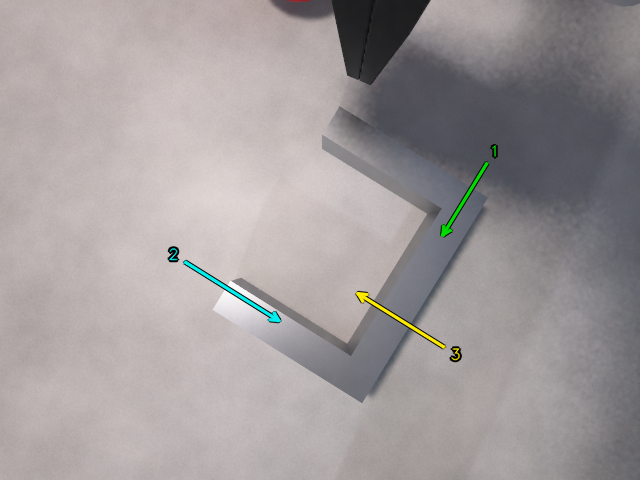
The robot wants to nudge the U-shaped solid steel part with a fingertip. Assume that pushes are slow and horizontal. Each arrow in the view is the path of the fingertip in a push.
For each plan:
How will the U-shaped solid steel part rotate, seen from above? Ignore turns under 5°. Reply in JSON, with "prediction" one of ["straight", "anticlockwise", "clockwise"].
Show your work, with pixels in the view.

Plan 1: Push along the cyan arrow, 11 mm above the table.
Center of mass: [367, 265]
Path: [185, 262] to [278, 320]
Looking along the push, its line passes 46 mm right of the center of mass.
Pushing on the right turns it counterclockwise.
Answer: {"prediction": "anticlockwise"}
